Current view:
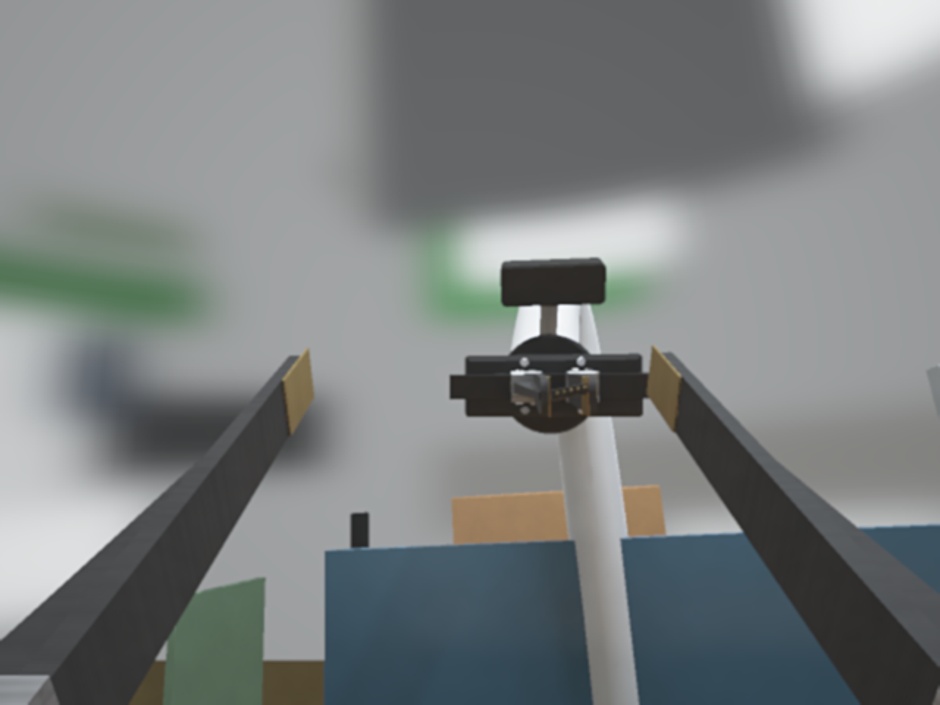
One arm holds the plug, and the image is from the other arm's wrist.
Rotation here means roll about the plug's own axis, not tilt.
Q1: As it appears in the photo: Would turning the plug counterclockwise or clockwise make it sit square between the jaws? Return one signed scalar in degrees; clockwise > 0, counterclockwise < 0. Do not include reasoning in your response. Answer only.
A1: 11
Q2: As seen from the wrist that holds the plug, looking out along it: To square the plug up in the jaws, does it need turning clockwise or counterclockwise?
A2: Counterclockwise
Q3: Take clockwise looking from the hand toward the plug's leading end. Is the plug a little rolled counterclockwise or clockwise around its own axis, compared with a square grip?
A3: Clockwise
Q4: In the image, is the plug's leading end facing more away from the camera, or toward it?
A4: Toward
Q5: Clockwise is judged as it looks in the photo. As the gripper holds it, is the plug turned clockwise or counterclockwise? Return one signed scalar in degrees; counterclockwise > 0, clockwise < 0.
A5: 11
